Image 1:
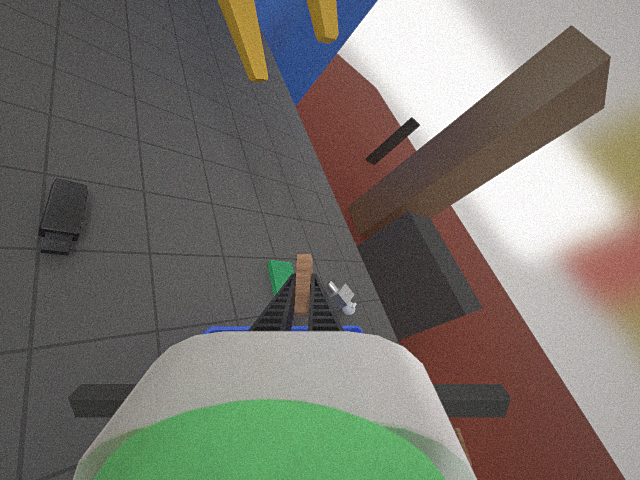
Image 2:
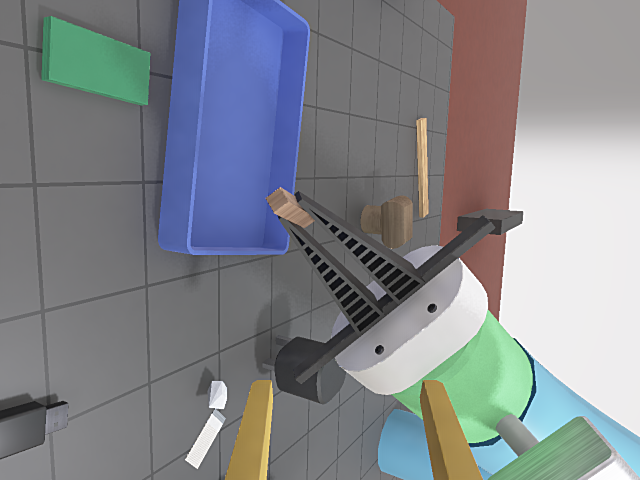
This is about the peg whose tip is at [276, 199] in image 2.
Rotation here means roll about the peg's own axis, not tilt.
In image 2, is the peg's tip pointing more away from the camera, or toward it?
Toward
